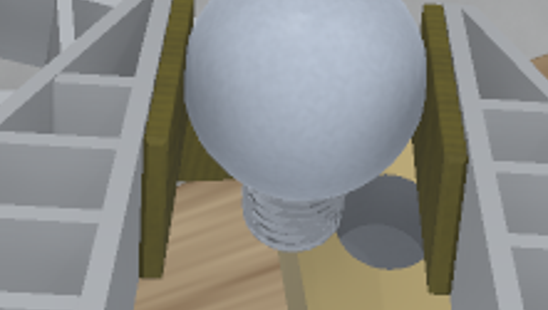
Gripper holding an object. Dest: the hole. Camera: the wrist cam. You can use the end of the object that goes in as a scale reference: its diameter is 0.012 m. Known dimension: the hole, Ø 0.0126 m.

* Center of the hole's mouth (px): (387, 220)
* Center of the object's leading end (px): (292, 208)
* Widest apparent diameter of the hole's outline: 107 px
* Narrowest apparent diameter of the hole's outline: 94 px
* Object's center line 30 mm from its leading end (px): (307, 58)
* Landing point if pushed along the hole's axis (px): (291, 214)
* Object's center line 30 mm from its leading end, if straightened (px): (307, 58)
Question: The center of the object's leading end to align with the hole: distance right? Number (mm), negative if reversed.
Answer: +11.2
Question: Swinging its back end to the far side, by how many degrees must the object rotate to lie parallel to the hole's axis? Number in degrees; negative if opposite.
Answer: 0
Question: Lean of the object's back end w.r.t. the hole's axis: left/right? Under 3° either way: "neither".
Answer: neither
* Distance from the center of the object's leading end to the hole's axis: 11.3 mm
